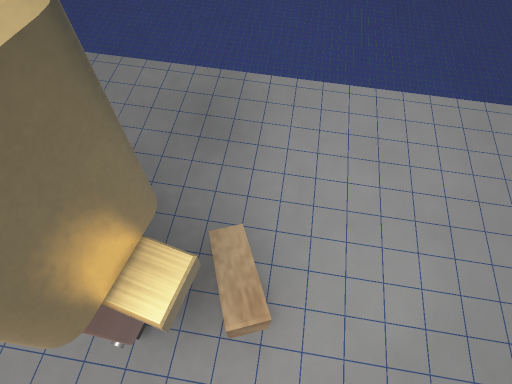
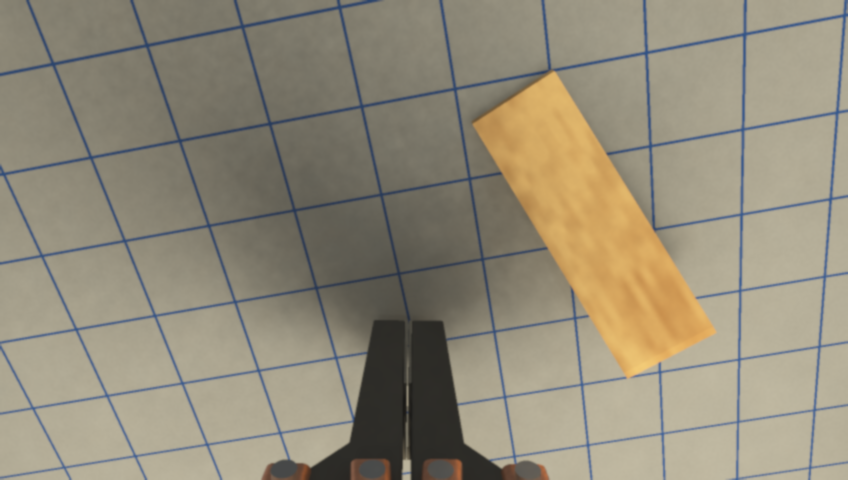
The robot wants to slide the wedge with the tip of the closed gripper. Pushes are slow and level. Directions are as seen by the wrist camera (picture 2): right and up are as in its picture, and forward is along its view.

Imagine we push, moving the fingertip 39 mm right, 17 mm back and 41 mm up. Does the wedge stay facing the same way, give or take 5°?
No
